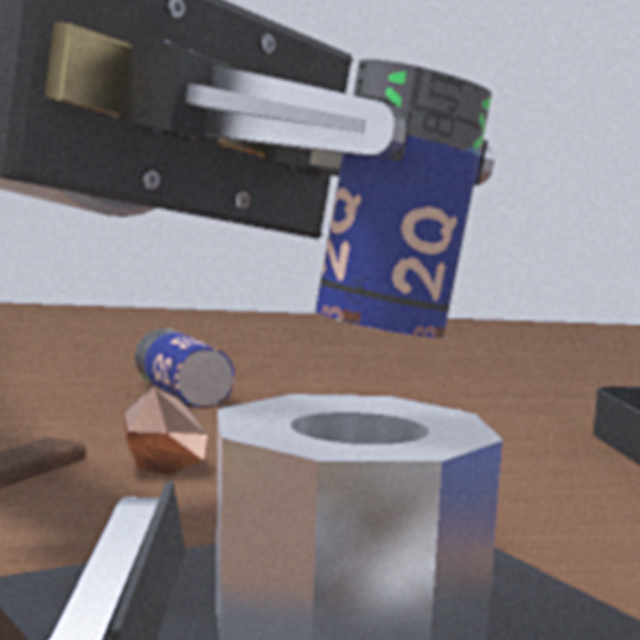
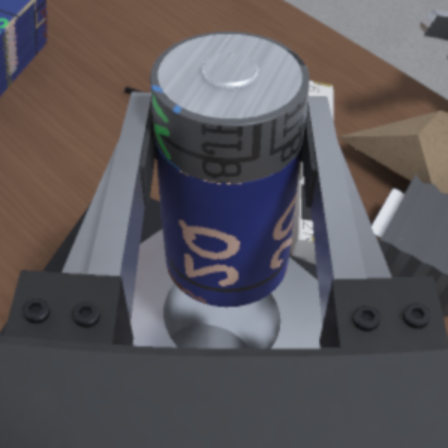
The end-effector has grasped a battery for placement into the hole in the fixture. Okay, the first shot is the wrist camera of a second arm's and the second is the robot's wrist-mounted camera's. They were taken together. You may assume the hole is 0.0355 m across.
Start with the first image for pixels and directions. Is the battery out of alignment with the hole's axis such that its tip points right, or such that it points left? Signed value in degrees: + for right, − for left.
-8
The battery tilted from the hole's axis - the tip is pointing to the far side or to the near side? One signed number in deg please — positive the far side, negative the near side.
-4
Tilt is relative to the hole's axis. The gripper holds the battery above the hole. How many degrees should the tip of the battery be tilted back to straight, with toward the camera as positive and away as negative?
-4°
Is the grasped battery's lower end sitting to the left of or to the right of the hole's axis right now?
Right
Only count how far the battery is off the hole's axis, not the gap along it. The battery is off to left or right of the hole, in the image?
Right
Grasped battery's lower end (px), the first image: [379, 325]
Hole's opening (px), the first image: [360, 427]
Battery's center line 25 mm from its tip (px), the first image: [398, 225]
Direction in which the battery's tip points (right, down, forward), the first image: [-0.21, 0.96, 0.19]
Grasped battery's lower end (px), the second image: [227, 257]
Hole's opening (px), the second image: [222, 314]
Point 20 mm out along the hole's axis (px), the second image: [232, 280]
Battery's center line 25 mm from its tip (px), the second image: [227, 194]
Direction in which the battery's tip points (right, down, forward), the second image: [-0.05, 0.80, 0.60]
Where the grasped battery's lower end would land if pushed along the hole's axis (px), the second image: [214, 306]
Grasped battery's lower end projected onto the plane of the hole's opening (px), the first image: [375, 428]
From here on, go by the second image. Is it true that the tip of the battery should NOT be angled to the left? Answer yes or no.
no
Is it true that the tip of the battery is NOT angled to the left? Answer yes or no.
yes
